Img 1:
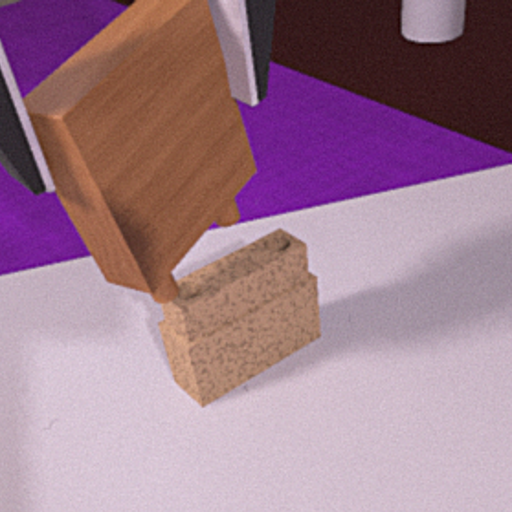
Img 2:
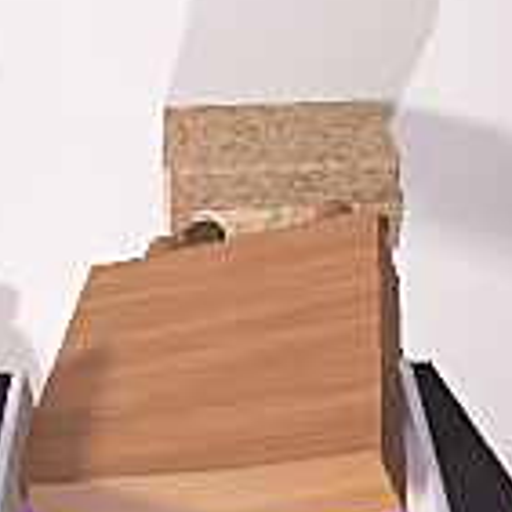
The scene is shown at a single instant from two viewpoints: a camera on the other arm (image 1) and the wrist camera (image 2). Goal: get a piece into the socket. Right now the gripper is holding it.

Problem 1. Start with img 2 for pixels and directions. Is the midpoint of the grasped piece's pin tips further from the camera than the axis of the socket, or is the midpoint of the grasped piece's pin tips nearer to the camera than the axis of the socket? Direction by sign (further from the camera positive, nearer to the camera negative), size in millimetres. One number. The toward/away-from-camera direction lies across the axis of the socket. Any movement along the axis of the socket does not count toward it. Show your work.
Img 2: leading end at [248, 232], socket at [288, 233]
Img 1: leading end at [198, 256], socket at [233, 266]
Let g be the gap along the axis, d the offset away from img 2's camera, and s the offset to the right in img 2
s ≈ -8.5 mm
In img 2 it looks -1.5 mm out along the axis: 0.64 g + 0.77 d + 0.03 s = -1.5
In img 1 it looks 4.8 mm out along the axis: 0.83 g - 0.43 d + 0.34 s = 4.8
Solving: g = 5.9 mm, d = -6.5 mm
Answer: -6.5
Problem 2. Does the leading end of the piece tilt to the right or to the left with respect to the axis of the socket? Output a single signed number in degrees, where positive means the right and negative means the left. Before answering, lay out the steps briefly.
Leading end at [248, 232]
50 mm back along its center line: [214, 421]
If it were straight, that would be at [268, 422]
The difference has a component of 53.0 px to the left
At about 6.13 px/mm, that's 53.0 / 6.13 = 8.6 mm
Its tail end leans asin(8.6 / 50) = 10° that way, so its leading end points to the right
Answer: 10
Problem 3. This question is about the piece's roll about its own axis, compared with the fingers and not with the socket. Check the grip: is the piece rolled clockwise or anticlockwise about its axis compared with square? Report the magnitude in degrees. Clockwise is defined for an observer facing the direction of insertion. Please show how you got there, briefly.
Across its leading end, its midline runs from [150, 252] to [353, 209]
Square in the fingers, that would run from [142, 224] to [356, 239]
So it's rolled about 20° anticlockwise
Answer: 20° anticlockwise
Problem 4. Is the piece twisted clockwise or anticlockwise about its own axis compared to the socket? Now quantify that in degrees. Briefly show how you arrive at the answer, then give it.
Across its leading end, its midline runs from [150, 252] to [353, 209]
Matched to the socket, that would run from [142, 224] to [356, 239]
So it's rolled about 20° anticlockwise
Answer: 20° anticlockwise
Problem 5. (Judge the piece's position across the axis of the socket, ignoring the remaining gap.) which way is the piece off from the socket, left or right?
left
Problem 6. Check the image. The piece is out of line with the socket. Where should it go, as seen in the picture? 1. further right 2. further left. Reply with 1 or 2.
1
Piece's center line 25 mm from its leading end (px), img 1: [171, 190]
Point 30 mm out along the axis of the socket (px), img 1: [219, 181]
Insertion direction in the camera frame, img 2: [-0.03, -0.48, 0.87]
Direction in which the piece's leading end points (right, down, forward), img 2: [0.15, -0.48, 0.86]
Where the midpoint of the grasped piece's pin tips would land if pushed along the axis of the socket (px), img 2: [246, 215]
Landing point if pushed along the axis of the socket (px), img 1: [201, 271]
